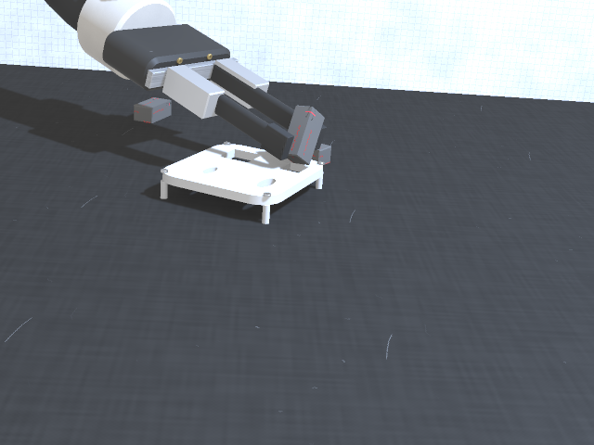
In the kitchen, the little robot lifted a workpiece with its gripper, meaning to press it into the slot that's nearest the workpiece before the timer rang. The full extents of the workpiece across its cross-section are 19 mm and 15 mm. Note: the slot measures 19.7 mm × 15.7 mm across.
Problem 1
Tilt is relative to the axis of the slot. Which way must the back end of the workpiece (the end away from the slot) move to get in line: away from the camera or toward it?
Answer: Toward it
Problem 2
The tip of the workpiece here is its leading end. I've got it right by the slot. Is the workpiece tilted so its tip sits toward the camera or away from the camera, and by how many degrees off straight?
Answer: Tip toward the camera, 32°
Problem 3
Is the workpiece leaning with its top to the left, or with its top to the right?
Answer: Top to the right
